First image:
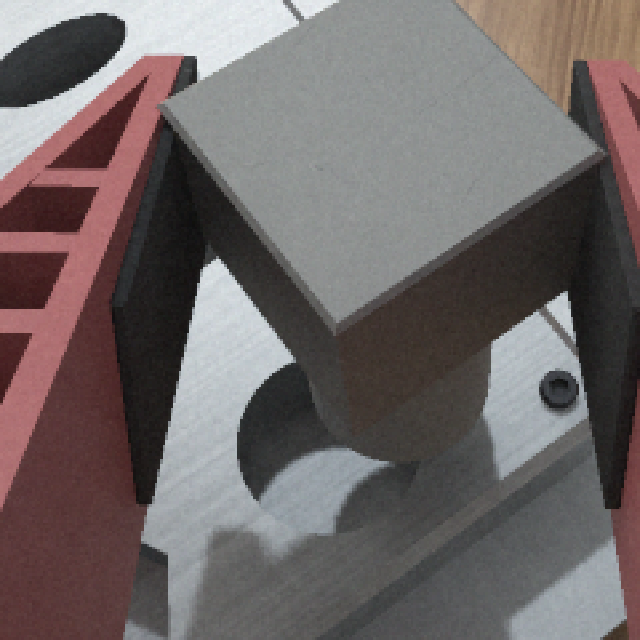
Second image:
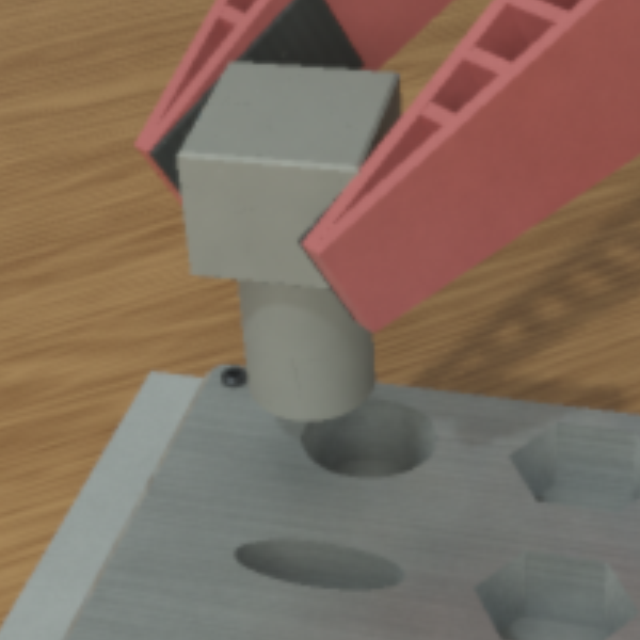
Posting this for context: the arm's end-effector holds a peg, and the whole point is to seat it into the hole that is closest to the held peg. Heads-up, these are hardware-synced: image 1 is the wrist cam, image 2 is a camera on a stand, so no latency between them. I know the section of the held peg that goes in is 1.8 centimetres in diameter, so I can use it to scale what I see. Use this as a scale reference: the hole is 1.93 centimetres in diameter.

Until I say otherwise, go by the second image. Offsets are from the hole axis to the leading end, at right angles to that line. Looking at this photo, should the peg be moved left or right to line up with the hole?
It should be moved right.

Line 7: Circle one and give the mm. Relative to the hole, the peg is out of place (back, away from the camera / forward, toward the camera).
Back, away from the camera, 2.9 mm

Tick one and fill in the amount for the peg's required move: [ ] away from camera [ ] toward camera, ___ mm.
Toward camera, 2.9 mm

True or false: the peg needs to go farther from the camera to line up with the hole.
False

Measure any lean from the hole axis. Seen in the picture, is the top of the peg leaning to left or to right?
left

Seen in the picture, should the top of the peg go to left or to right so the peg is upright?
right

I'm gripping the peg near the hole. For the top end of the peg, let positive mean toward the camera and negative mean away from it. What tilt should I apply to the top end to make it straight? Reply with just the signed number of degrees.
-5
